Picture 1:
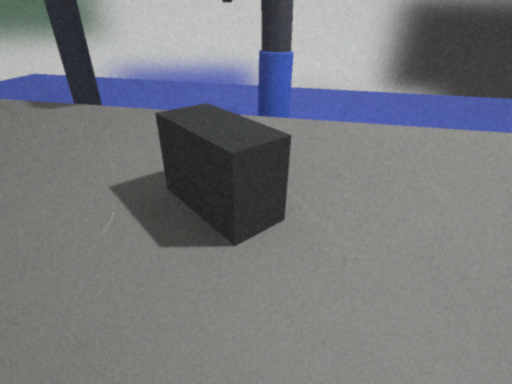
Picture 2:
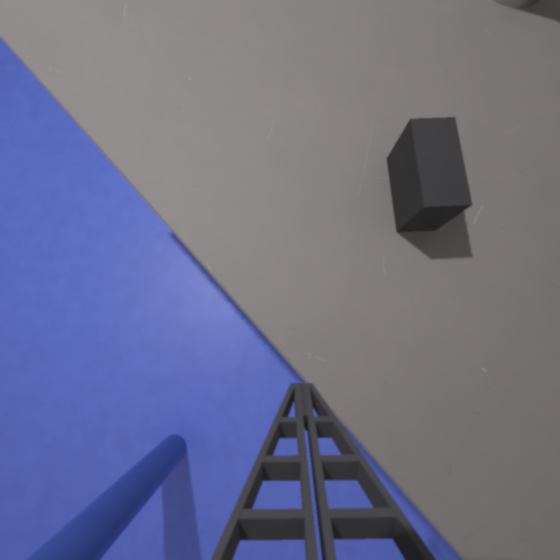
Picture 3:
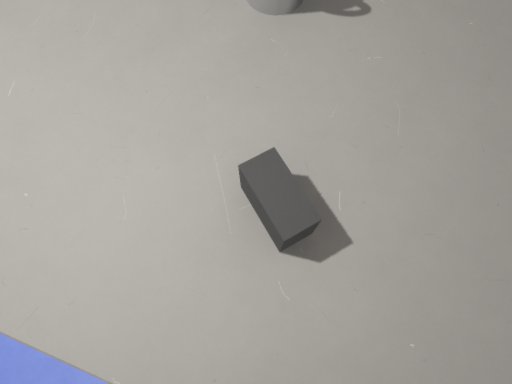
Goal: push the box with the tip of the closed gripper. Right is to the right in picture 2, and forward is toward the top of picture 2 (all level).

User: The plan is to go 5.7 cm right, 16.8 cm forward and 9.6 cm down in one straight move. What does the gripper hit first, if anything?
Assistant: Nothing
